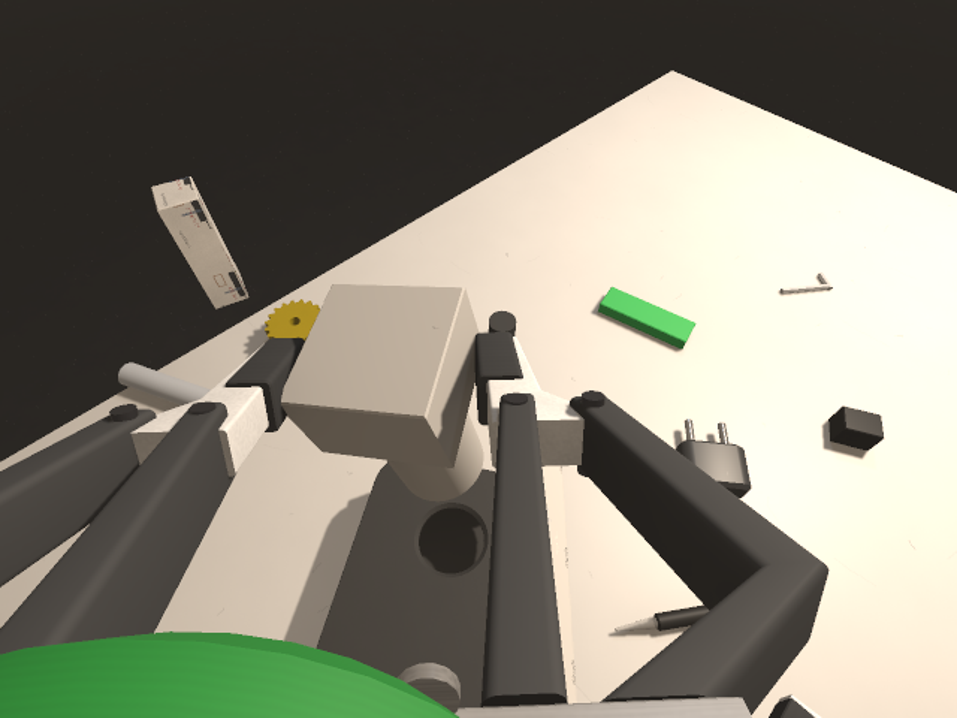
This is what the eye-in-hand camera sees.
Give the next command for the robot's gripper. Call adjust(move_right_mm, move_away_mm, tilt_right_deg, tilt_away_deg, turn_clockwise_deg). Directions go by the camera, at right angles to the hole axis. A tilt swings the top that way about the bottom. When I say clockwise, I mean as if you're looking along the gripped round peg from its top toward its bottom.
adjust(-0.1, -1.5, 11, -1, 0)
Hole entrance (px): (451, 538)
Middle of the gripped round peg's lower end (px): (441, 460)
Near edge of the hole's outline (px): (455, 572)
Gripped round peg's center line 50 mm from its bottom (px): (396, 382)
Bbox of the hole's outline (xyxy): [418, 506, 484, 572]
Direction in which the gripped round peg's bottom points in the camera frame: [0.19, 0.57, 0.80]
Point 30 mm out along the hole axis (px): (448, 515)
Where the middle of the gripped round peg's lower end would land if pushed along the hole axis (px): (451, 535)
